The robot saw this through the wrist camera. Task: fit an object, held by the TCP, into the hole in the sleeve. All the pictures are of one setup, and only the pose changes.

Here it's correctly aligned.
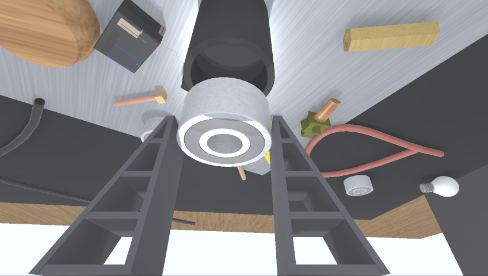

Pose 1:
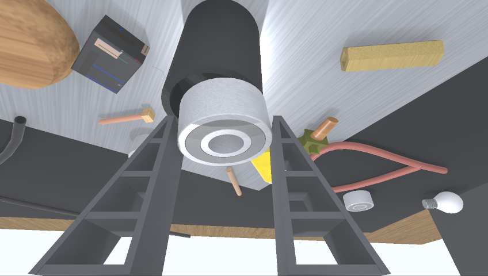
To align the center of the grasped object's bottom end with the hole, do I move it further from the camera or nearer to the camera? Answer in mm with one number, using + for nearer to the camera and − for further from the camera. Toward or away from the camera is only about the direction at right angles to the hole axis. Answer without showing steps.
-1.6
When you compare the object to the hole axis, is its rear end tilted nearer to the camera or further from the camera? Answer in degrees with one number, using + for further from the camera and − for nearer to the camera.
1.8
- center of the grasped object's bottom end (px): (223, 110)
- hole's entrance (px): (213, 108)
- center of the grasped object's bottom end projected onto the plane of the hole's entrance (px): (224, 106)

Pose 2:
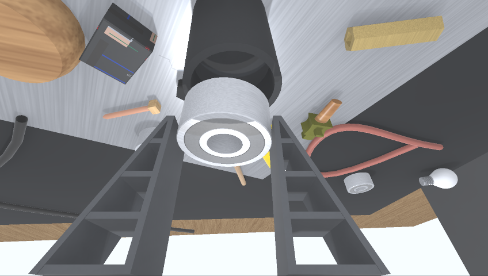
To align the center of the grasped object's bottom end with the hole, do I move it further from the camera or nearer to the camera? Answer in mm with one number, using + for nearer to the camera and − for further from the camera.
3.1
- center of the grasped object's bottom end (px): (227, 111)
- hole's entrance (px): (233, 88)
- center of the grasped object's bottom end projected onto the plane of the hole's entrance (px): (226, 94)

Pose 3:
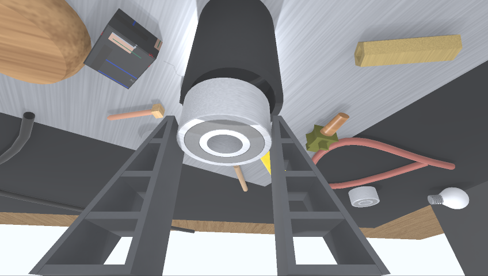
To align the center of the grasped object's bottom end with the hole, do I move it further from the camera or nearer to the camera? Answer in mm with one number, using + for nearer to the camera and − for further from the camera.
1.2
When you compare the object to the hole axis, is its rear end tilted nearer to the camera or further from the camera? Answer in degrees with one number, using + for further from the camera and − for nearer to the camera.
1.8
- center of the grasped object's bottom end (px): (227, 110)
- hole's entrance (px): (232, 103)
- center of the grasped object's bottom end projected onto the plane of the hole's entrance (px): (227, 105)

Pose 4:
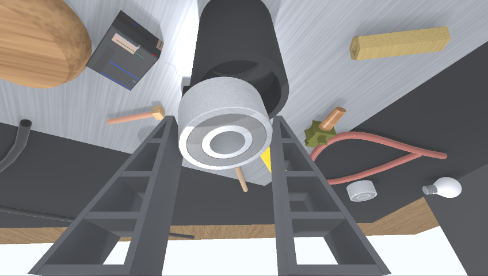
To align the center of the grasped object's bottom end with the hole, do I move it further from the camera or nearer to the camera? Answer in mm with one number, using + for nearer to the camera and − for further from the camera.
2.4
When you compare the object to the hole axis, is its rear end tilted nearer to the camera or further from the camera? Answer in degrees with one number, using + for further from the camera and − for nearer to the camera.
-3.5
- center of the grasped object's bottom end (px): (221, 112)
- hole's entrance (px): (239, 96)
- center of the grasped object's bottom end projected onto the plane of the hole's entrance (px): (222, 101)

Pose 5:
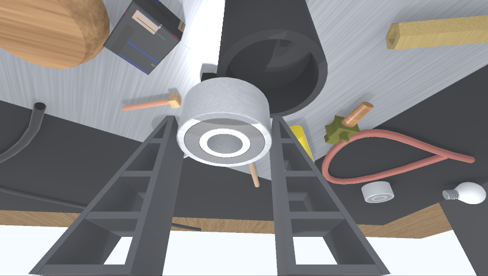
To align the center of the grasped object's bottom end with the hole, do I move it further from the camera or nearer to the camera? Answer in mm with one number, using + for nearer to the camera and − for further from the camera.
10.5
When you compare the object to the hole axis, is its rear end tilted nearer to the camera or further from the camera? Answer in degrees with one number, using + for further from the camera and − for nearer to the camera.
0.0
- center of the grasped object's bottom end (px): (226, 111)
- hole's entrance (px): (271, 82)
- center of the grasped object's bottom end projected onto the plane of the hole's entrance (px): (227, 102)

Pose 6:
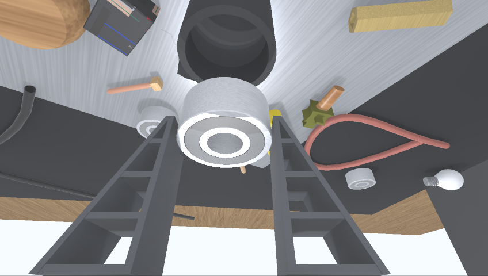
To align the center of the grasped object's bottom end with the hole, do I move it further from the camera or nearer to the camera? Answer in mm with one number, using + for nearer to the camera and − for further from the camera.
10.7
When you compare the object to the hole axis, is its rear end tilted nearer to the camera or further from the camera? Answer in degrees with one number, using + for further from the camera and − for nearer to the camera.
-3.1
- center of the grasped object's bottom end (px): (226, 111)
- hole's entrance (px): (227, 56)
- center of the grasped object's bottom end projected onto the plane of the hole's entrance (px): (229, 77)

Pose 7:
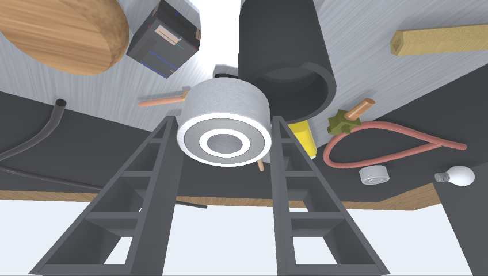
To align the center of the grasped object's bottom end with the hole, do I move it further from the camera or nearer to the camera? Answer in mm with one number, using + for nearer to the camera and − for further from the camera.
-3.3
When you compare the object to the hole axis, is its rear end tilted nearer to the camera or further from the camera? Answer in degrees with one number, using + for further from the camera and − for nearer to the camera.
-6.2
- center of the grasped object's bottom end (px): (227, 111)
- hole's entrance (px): (285, 98)
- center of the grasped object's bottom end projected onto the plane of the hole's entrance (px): (227, 96)
